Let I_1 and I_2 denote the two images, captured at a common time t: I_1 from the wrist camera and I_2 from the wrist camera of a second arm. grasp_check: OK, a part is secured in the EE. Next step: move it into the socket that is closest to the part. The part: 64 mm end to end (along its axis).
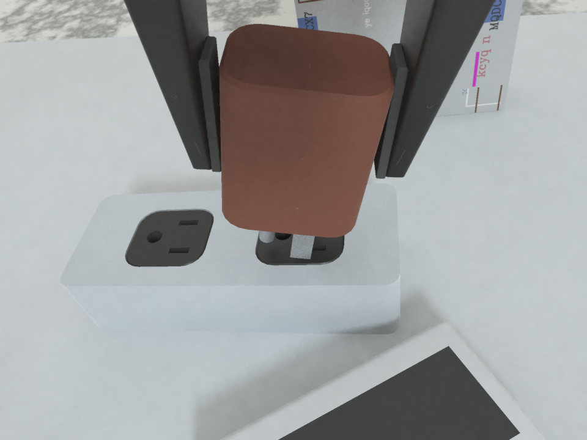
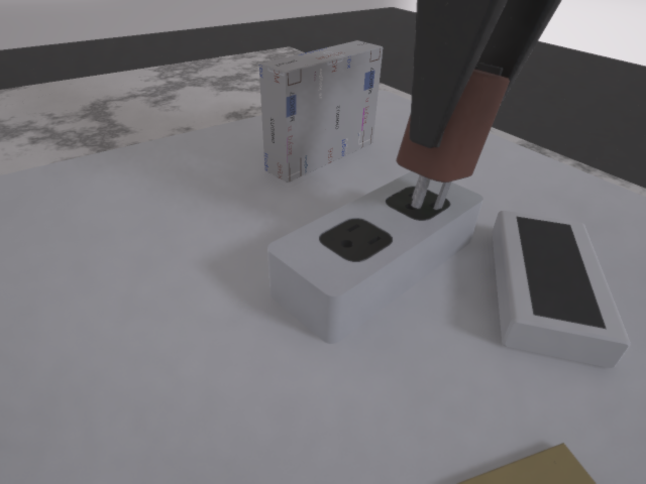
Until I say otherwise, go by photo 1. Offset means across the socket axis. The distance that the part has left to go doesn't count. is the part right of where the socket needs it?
no
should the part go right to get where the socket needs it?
yes
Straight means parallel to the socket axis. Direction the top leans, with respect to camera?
Toward the camera.
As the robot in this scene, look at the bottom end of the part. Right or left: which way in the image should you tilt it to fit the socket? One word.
right
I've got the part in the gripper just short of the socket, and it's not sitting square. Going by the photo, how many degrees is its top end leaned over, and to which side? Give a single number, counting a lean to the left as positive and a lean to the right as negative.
-14°
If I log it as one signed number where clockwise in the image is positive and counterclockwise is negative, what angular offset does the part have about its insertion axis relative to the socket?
-4°
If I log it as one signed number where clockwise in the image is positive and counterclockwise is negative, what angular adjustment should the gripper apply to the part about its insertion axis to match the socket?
4°
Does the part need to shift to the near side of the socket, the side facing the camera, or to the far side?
far
